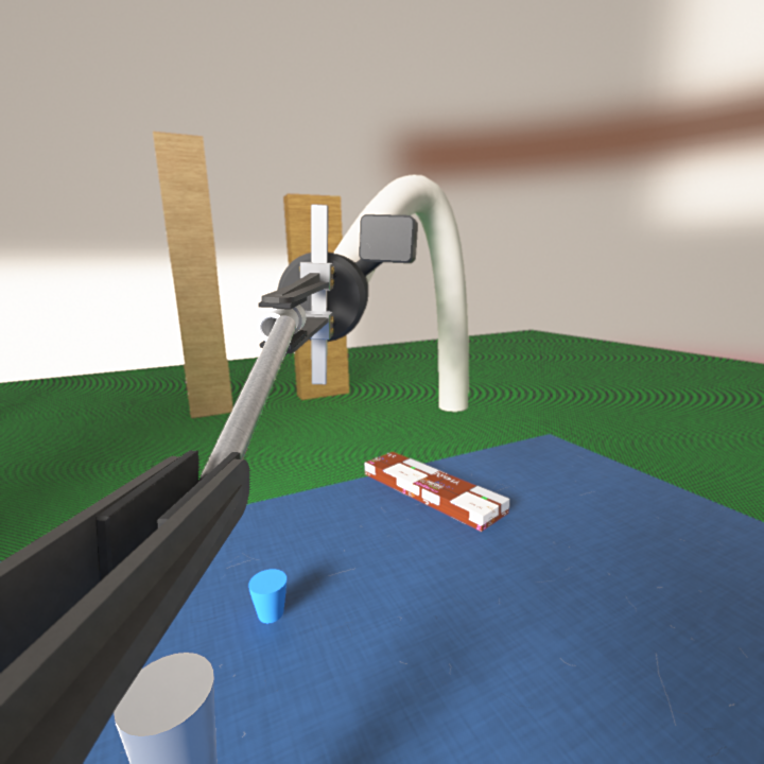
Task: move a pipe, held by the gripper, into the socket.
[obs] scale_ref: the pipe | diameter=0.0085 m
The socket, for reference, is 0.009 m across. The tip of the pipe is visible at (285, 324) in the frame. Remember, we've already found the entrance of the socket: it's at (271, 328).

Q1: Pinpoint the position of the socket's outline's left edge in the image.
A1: (261, 328)
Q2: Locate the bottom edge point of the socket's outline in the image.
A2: (272, 338)
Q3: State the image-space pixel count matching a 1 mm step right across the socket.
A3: 2.4
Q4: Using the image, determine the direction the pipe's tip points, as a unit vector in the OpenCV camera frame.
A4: [0.05, -0.61, 0.79]
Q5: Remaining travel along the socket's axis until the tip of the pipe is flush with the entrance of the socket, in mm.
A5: 3 mm
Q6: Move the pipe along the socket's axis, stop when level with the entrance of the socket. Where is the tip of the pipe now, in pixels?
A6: (287, 323)
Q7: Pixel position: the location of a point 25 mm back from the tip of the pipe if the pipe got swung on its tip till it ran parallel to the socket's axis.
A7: (270, 334)
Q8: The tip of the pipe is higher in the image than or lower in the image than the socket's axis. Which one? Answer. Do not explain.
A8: higher
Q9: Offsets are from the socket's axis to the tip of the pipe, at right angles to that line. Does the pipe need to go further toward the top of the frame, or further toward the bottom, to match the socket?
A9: Further toward the bottom
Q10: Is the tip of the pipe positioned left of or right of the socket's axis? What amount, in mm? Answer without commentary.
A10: 7 mm right
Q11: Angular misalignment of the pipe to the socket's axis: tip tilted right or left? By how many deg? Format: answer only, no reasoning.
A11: 2° right
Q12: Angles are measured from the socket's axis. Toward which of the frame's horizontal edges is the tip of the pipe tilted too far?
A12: Toward the top edge
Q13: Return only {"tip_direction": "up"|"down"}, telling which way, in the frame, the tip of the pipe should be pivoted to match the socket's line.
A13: {"tip_direction": "down"}
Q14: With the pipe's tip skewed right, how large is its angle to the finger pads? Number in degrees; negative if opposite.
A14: +1
